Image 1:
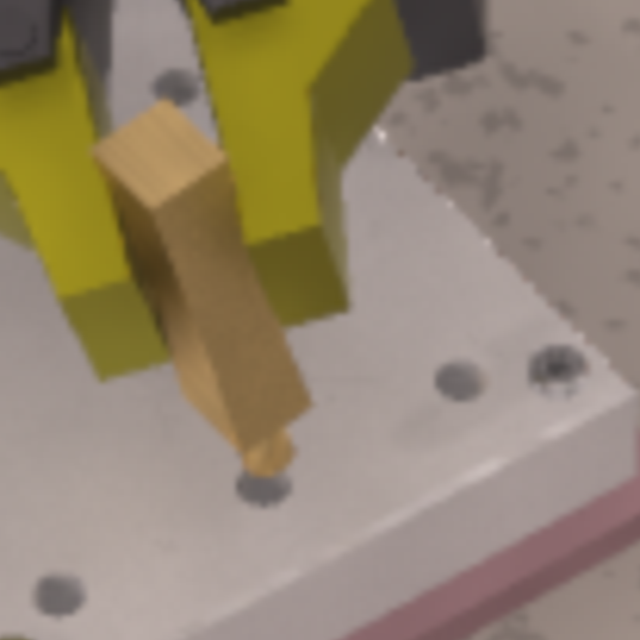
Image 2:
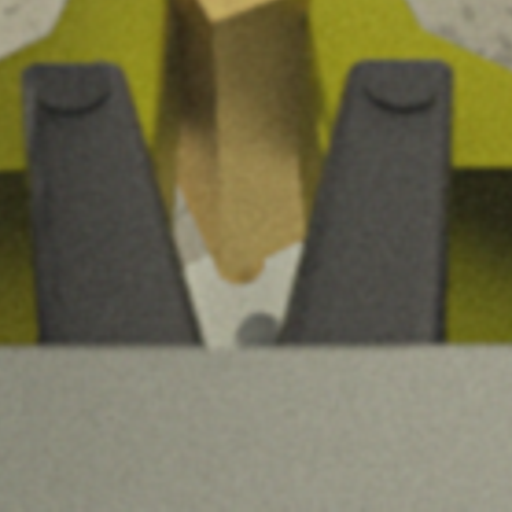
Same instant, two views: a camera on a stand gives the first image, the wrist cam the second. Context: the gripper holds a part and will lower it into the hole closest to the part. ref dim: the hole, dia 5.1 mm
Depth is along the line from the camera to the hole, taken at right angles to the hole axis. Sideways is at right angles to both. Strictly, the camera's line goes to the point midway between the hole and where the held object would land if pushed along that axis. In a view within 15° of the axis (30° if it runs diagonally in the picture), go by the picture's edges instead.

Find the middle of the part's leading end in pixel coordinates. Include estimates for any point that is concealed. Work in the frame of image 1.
[268, 456]
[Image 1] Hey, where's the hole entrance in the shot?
[264, 485]
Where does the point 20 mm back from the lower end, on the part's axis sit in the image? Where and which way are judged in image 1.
[216, 313]
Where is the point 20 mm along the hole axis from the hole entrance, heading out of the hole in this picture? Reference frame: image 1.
[257, 336]
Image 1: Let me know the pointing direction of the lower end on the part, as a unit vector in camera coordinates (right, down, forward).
[0.20, 0.60, 0.78]
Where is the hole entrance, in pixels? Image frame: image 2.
[258, 340]
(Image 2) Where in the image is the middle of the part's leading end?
[239, 260]
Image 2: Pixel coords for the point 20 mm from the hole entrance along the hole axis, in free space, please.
[210, 222]
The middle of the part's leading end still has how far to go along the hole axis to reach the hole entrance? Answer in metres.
0.0077 m
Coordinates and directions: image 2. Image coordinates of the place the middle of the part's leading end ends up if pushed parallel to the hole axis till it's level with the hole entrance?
[256, 302]
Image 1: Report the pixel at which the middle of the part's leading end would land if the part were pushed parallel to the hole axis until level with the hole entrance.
[271, 513]
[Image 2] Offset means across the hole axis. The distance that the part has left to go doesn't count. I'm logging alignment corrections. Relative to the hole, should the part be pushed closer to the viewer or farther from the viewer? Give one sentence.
It should be pushed closer to the viewer.
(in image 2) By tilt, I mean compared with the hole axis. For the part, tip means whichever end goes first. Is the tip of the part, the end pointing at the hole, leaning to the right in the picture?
No
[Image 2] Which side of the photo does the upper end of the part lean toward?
The right.
